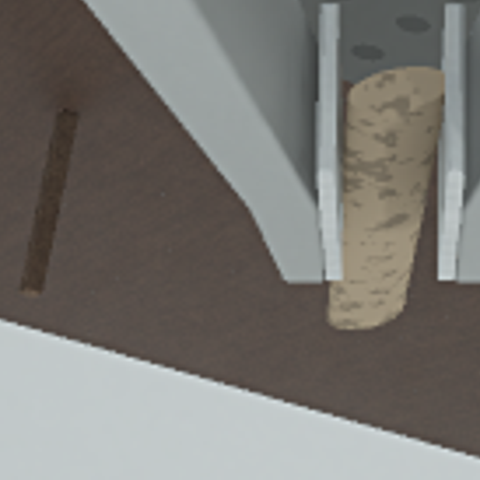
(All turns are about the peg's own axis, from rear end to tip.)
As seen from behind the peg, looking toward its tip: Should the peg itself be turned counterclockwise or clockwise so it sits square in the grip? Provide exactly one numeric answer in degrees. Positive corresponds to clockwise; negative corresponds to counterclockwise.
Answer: +15
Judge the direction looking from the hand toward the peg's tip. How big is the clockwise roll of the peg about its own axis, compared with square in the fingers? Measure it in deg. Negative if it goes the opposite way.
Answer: -15
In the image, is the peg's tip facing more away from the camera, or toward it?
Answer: away
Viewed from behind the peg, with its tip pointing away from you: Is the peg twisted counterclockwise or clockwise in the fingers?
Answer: counterclockwise
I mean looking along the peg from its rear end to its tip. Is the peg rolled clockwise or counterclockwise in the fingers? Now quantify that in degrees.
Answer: counterclockwise, 15°
